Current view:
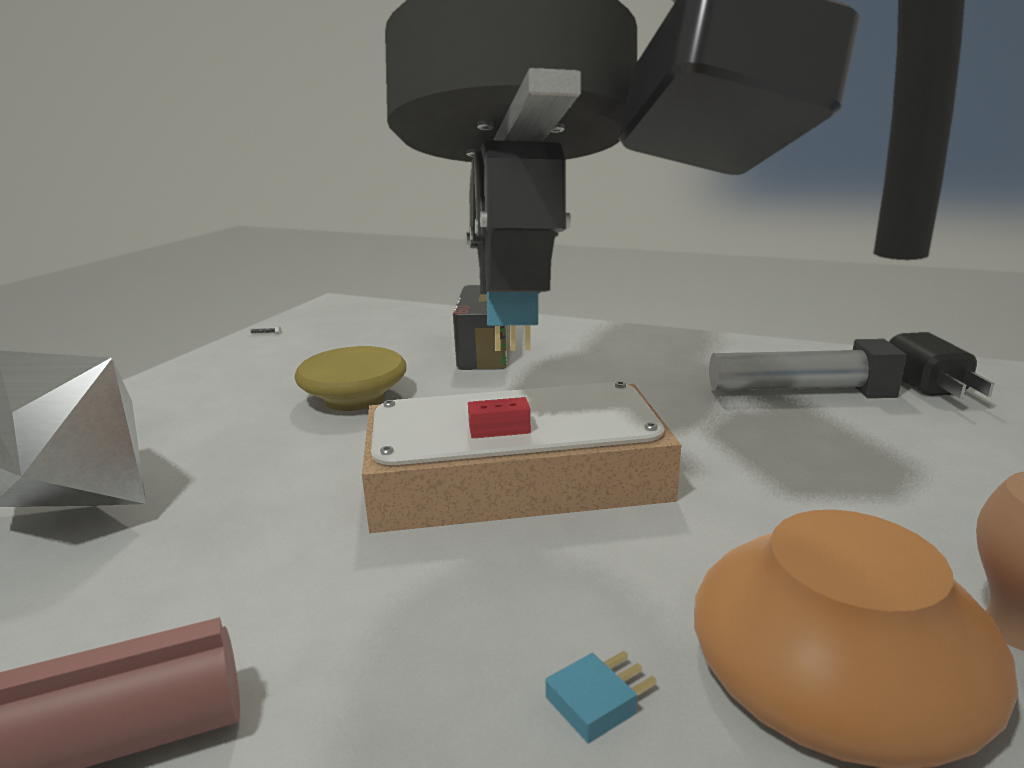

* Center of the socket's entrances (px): (498, 405)
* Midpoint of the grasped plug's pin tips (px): (512, 350)
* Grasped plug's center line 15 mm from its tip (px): (512, 305)

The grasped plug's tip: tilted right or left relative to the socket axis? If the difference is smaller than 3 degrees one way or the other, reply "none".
none

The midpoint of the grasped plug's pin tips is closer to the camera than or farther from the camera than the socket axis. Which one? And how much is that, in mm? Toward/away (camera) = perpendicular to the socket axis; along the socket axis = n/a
Closer, 1 mm

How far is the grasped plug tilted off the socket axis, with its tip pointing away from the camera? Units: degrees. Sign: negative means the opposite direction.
-18

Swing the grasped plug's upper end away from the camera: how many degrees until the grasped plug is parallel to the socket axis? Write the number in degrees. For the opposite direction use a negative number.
-18
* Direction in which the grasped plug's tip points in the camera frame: [0.01, 1.00, 0.09]
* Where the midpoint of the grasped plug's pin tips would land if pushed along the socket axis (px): (514, 406)

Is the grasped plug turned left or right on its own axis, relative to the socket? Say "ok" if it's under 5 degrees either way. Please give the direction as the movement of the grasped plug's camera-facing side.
ok
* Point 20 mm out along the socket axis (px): (496, 350)

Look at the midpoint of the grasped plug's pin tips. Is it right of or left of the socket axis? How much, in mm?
Right, 5 mm
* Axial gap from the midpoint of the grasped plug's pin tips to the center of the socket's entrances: 20 mm
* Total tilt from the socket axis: 18 degrees
